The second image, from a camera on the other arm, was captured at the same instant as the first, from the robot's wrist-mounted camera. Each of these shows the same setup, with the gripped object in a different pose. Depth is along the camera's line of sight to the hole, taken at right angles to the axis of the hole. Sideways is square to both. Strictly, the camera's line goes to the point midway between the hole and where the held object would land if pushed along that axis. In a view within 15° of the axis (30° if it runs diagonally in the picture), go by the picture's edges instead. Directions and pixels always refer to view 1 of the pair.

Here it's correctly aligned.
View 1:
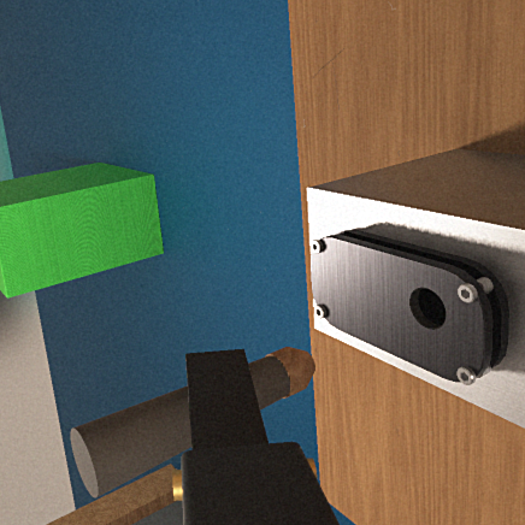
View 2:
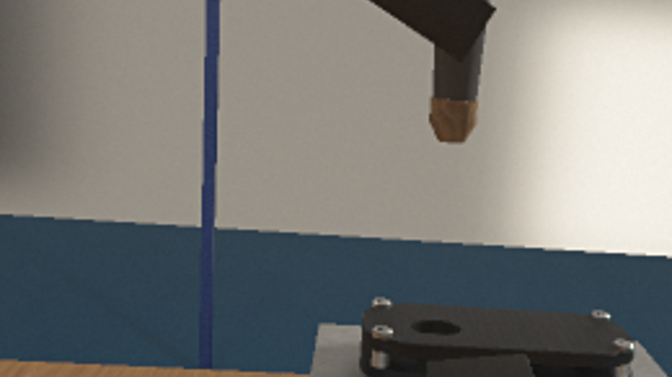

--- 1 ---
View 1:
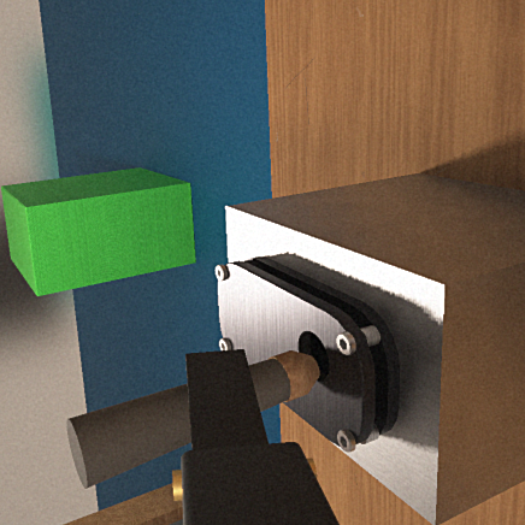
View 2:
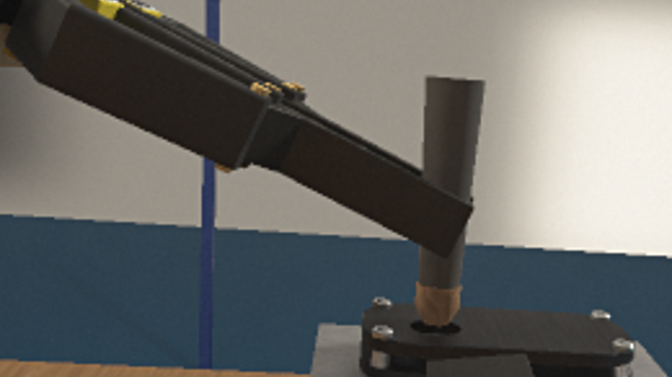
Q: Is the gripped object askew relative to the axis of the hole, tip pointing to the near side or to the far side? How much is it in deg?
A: 1° to the near side

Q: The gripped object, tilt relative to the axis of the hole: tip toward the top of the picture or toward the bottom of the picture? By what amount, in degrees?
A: 2° up

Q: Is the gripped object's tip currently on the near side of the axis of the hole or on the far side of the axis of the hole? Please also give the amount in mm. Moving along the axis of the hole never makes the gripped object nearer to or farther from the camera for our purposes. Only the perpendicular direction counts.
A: 2.1 mm to the far side
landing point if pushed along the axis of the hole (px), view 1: (312, 366)
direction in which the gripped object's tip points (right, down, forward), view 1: [0.89, -0.19, 0.41]
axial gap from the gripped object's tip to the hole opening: 0.3 mm

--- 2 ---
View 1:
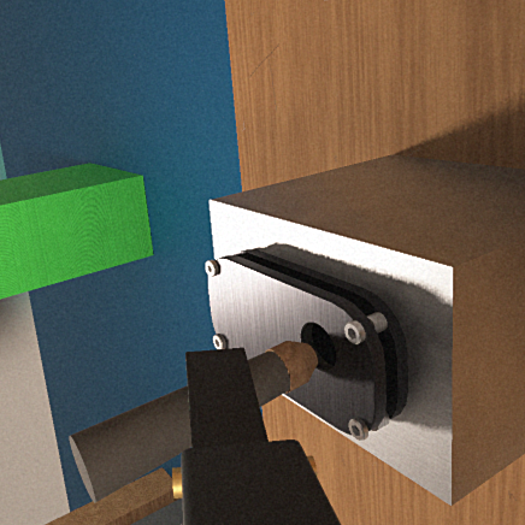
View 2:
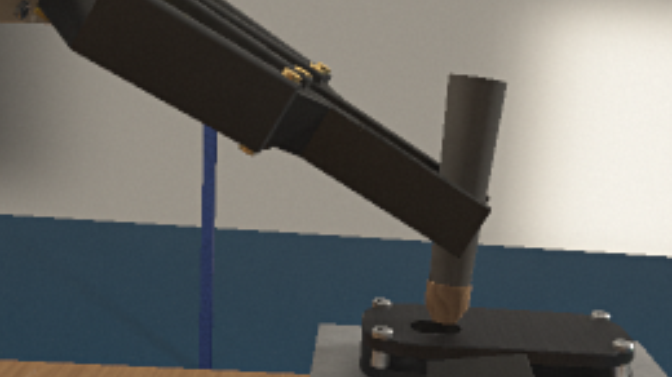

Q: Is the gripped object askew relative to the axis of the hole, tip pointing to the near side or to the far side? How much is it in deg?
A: 6° to the near side

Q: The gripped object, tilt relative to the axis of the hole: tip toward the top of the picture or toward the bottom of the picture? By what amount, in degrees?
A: 2° up

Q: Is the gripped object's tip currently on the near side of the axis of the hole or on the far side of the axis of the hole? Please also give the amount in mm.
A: 3.9 mm to the far side
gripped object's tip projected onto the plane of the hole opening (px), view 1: (312, 353)
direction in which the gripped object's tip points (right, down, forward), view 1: [0.86, -0.30, 0.41]
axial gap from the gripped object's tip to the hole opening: 0.9 mm

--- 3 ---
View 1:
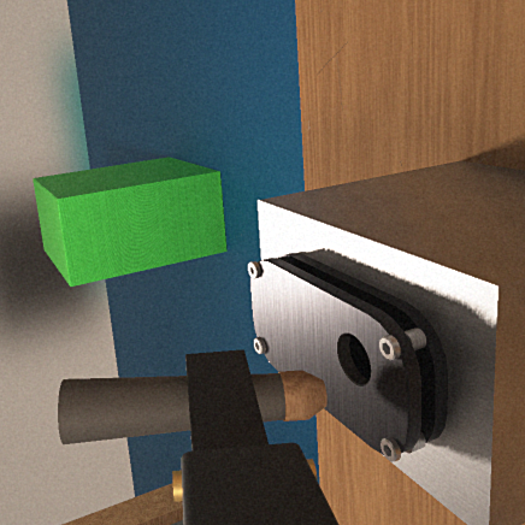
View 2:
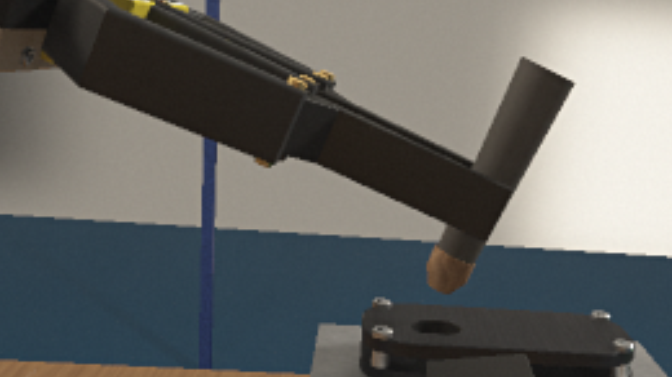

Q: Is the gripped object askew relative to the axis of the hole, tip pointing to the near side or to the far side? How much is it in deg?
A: 16° to the near side

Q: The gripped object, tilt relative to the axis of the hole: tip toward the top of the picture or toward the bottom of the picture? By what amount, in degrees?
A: 14° down

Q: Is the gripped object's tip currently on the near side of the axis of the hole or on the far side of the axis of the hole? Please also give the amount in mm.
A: 4.9 mm to the far side
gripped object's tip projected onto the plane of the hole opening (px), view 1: (352, 383)
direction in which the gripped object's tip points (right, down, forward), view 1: [1.00, -0.06, 0.04]
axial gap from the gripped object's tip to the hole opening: 9.4 mm
